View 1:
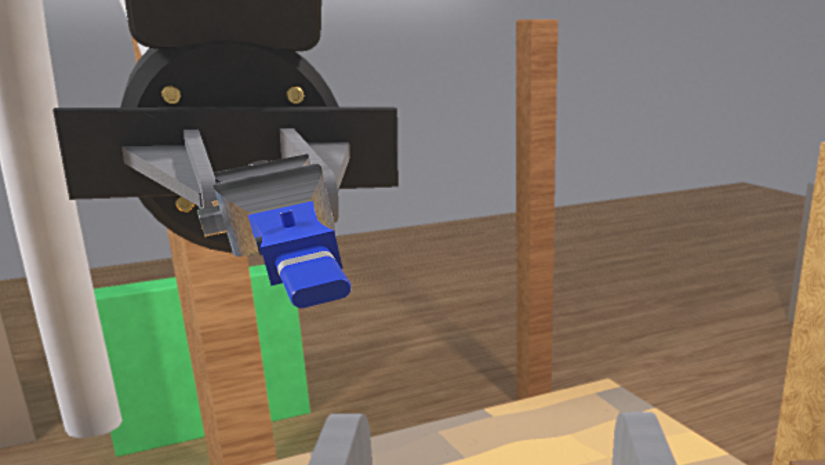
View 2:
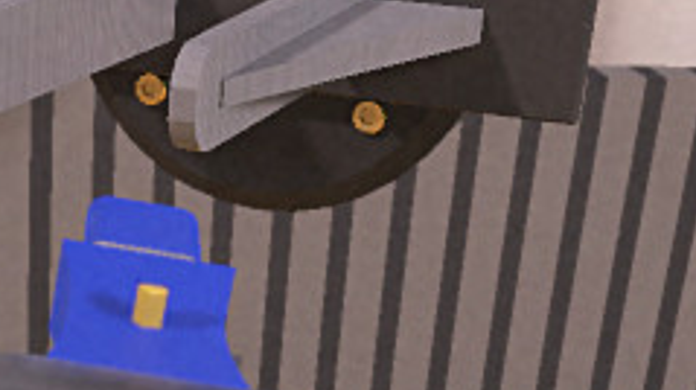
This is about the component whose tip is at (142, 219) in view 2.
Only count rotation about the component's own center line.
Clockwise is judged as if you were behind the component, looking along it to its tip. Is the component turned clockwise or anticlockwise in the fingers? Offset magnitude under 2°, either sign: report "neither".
Clockwise
